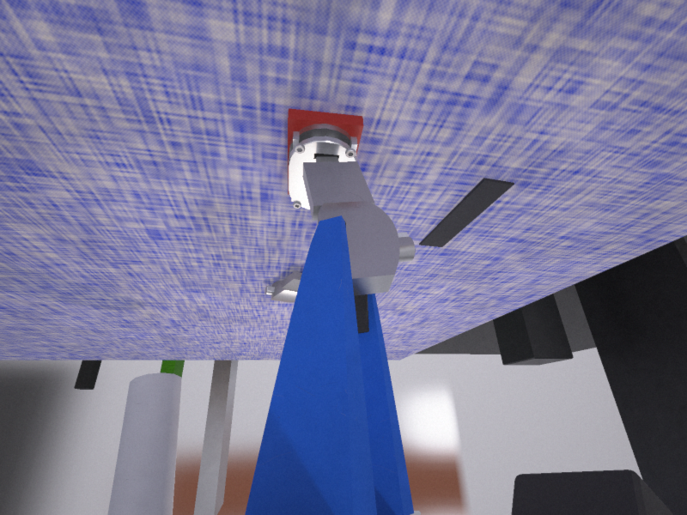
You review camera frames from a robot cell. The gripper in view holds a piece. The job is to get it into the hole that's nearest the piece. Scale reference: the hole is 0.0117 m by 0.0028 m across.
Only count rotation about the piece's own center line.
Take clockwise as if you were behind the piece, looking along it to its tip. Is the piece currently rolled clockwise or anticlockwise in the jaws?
clockwise
